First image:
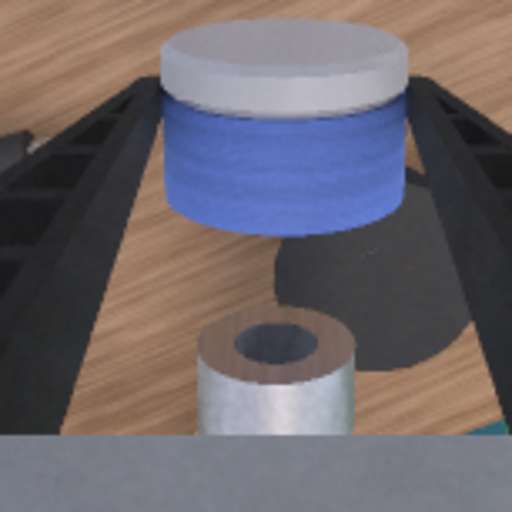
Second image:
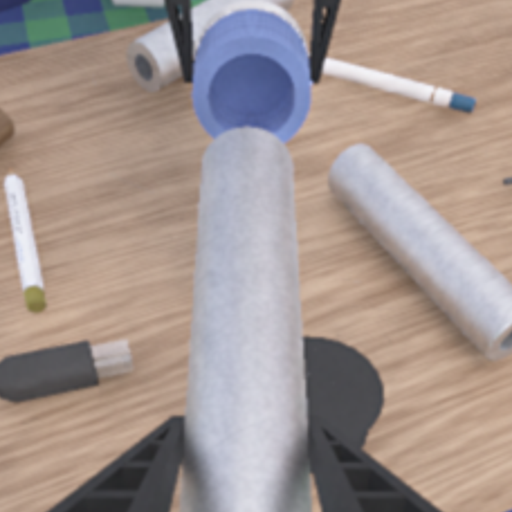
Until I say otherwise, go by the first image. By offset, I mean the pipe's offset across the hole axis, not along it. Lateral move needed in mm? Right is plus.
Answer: 1 mm
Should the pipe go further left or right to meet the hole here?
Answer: right
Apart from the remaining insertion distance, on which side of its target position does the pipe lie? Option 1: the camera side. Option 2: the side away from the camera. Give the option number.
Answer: 2
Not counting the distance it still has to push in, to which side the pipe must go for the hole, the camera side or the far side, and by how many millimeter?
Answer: To the camera side, 5 mm.
